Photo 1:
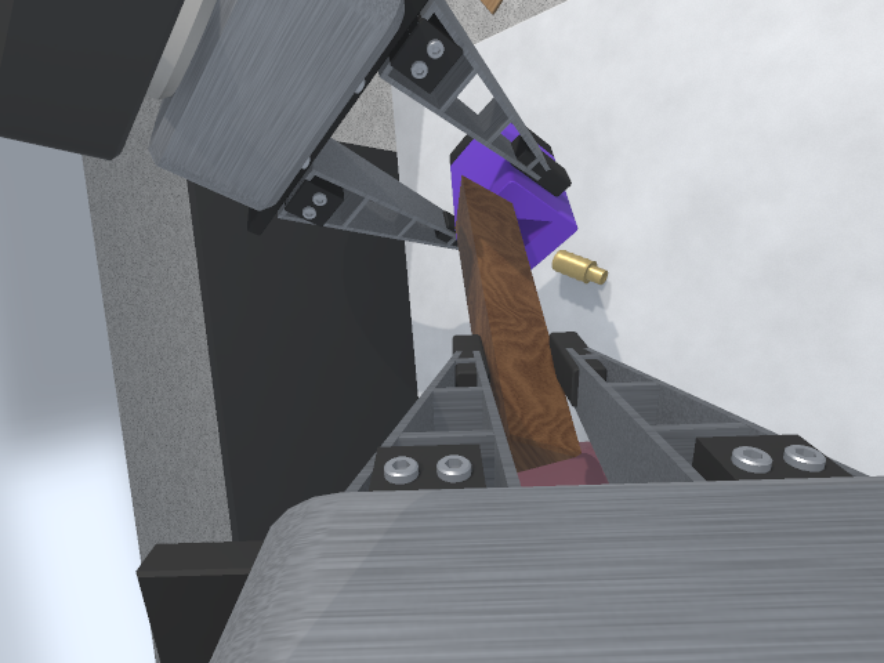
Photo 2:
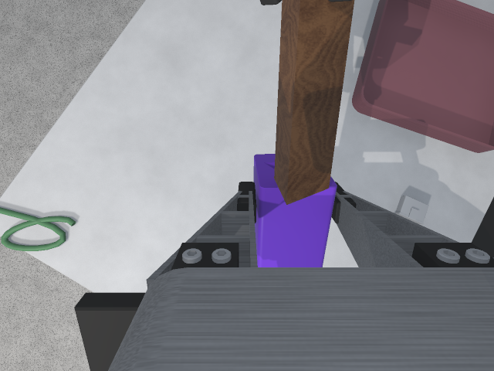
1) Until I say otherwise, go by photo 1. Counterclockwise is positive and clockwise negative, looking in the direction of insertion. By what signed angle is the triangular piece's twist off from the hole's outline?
-27°

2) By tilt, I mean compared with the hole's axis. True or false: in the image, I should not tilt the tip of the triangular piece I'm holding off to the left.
True

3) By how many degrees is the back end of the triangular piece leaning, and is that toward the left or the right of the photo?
2°, toward the right.

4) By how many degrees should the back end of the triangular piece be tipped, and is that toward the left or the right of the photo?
2°, toward the left.

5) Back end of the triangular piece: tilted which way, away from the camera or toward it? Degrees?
Away from the camera, 2°

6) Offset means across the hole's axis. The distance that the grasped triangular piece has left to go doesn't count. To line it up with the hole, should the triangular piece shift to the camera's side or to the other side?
the other side

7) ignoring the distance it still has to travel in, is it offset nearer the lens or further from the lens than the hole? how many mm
nearer the lens, 21.8 mm

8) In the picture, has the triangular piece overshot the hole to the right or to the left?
It has overshot to the left.
